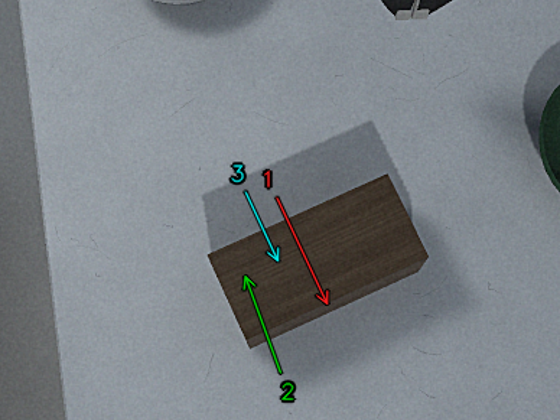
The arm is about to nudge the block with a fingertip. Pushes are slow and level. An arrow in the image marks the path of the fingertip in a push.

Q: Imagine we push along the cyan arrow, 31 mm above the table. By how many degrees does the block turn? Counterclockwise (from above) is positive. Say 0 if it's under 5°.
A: 16
